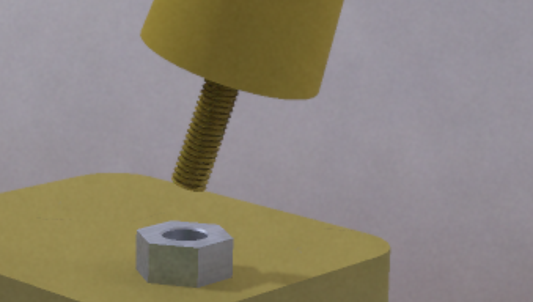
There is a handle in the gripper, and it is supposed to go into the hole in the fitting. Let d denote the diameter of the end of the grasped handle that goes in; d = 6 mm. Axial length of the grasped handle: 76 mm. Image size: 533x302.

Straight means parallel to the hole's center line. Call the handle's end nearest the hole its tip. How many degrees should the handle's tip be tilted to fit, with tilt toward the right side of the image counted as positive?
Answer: 16°
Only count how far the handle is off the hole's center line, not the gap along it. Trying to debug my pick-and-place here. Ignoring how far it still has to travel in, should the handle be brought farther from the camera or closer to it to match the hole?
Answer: Closer
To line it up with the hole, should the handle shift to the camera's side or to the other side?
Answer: the camera's side
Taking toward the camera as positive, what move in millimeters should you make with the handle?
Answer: 2.8 mm
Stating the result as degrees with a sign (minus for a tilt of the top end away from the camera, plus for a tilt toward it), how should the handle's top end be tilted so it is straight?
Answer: -5°
